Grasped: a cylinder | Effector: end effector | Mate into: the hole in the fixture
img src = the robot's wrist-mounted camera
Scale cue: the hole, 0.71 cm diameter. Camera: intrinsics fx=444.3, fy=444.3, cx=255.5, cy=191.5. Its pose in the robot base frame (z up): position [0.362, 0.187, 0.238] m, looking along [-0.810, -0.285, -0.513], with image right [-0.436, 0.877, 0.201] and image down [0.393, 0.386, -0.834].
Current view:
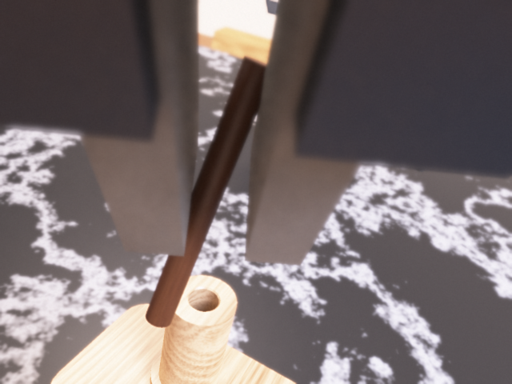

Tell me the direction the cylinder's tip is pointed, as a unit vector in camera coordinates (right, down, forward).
[-0.38, 0.86, 0.33]
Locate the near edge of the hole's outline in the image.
(202,310)
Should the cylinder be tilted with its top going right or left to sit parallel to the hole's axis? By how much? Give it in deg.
left, 11°
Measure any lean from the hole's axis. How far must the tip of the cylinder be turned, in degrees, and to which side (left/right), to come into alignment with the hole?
11 degrees, right
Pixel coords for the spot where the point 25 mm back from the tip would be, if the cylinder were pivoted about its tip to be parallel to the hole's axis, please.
(171,220)
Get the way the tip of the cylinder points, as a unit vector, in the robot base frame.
[0.23, -0.09, -0.97]
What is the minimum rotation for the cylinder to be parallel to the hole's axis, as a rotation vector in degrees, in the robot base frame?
[5, 14, 0]
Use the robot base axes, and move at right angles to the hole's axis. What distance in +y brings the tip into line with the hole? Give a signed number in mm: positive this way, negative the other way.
3.6
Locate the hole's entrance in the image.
(203,298)
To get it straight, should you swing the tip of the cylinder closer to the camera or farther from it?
farther
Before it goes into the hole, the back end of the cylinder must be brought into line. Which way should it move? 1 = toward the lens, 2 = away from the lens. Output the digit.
1
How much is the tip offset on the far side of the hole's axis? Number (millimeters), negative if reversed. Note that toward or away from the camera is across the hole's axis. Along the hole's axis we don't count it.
-9.3
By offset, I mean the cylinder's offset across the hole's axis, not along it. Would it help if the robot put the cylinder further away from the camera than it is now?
Yes
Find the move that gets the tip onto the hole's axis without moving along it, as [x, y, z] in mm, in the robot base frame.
[-12.3, 3.6, 0.0]
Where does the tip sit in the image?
(158,318)
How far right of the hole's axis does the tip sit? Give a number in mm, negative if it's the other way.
-8.9
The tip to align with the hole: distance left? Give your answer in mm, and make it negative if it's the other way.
-8.9
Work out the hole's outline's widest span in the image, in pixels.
31 px
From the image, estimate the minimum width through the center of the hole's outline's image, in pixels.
23 px
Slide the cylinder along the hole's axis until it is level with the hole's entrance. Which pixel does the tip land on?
(157,326)
